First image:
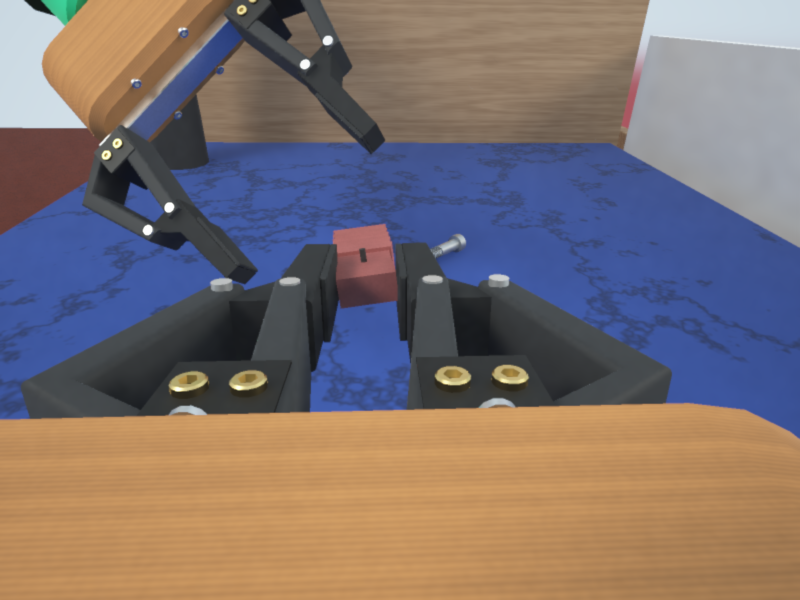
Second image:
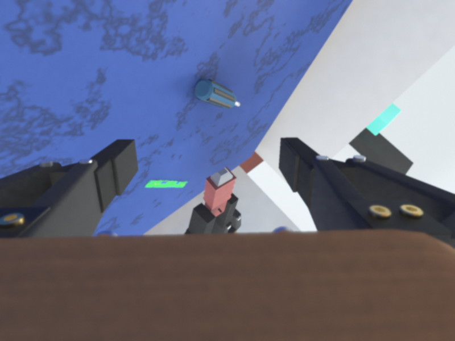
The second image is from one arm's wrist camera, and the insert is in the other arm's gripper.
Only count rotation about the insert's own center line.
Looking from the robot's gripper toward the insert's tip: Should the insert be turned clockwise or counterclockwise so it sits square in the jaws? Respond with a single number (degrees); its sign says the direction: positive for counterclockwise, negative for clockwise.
-6

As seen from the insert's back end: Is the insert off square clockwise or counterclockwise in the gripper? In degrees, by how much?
6° counterclockwise

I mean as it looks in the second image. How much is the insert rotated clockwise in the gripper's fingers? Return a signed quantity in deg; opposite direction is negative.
6

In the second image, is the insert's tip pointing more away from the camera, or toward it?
toward
